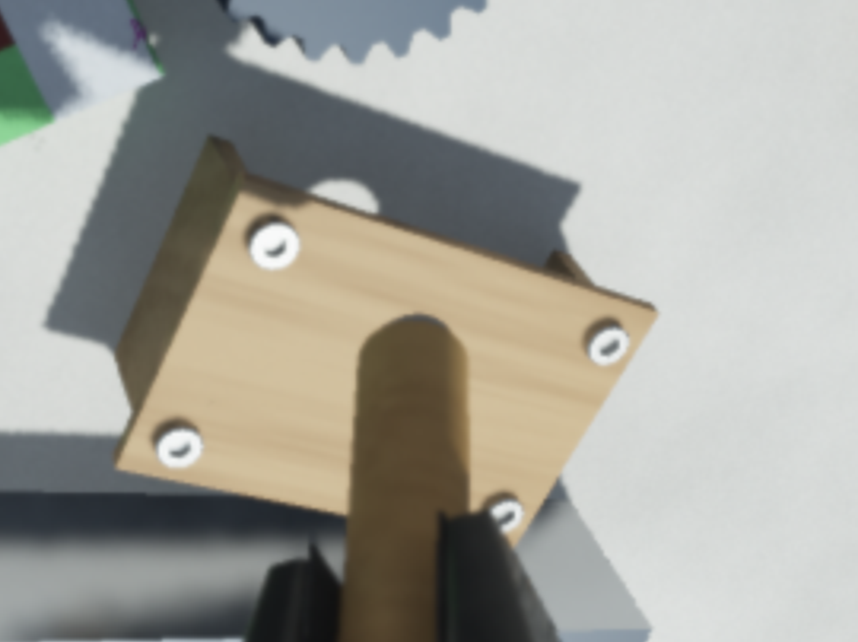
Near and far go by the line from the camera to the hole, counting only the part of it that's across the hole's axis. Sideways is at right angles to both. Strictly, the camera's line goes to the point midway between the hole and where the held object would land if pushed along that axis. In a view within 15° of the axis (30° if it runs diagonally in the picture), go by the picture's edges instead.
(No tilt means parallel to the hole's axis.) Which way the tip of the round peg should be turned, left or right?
It should be turned to the left.
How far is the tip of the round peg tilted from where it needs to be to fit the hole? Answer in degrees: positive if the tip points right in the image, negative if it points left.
+20°
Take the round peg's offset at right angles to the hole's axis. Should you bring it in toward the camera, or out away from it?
Out away from it
